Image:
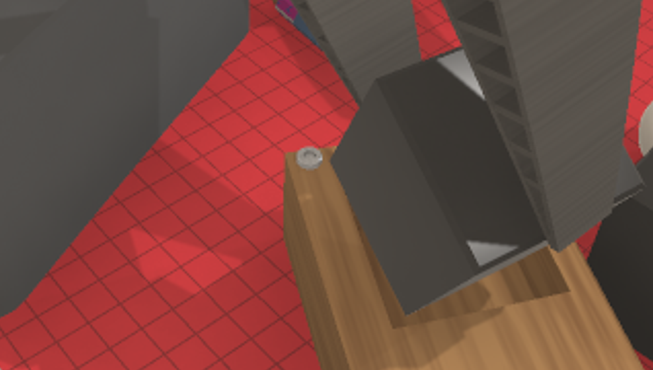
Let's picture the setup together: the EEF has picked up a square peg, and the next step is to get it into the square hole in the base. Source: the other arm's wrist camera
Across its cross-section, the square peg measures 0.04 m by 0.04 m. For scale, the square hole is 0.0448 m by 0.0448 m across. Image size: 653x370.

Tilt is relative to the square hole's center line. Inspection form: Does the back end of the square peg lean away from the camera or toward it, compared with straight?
The back end leans 24.4° toward the camera.

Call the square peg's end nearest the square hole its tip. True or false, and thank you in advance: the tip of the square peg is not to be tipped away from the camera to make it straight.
True

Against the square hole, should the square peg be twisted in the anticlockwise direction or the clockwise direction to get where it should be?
clockwise

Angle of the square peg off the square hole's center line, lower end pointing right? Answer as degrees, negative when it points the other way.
-13.4

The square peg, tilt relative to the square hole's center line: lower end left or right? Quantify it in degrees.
left, 13.4°

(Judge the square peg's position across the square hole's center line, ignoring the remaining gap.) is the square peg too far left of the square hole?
yes

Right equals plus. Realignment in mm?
4.8 mm
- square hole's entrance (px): (453, 238)
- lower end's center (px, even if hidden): (440, 205)
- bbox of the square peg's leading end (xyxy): [334, 107, 541, 310]
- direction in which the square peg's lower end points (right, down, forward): [-0.20, 0.39, 0.90]
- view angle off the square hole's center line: 41.0°
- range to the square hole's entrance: 22.7 cm
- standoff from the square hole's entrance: 12.0 mm
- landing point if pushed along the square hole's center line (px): (433, 237)
